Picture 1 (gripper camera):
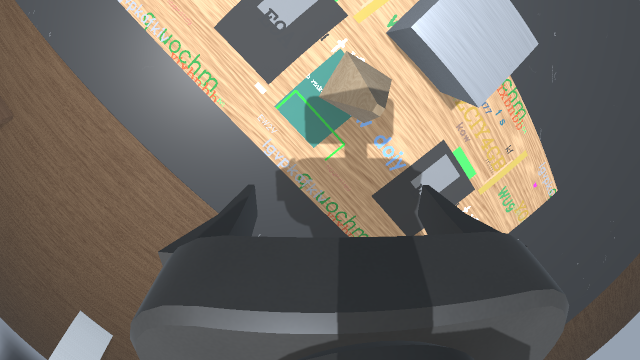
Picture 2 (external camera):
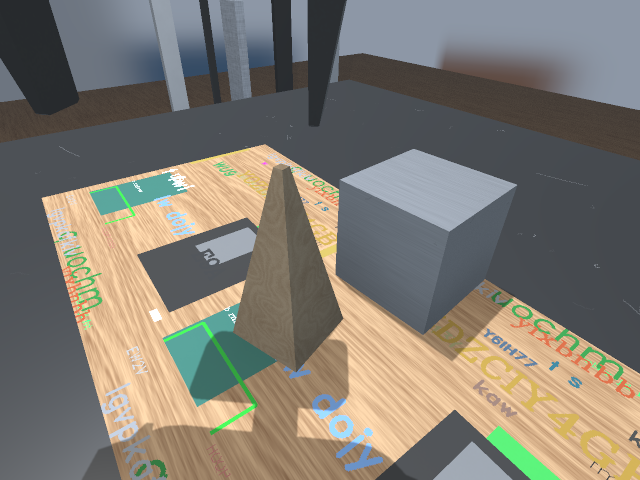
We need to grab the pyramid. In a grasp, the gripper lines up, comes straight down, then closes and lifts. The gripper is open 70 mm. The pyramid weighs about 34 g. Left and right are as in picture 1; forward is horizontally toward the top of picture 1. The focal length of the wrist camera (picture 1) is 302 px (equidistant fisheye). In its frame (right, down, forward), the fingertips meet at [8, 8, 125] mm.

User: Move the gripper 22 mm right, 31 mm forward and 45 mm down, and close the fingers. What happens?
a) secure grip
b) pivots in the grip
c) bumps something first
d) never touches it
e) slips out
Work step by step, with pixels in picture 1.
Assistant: Open fingertips: [310, 105] and [438, 110]
Their height above the table: 73 mm
Way in: clear.
The fingers overlap it by 16 mm from their tips.
Width at the pads: 14 mm
Once gripped, the pads press on it about 15° from head-on.
Weight: about 34 g
Center of mass: [360, 92], 0 mm horizontally from the middle of where it's gripped
The pads can hold that.
Answer: a
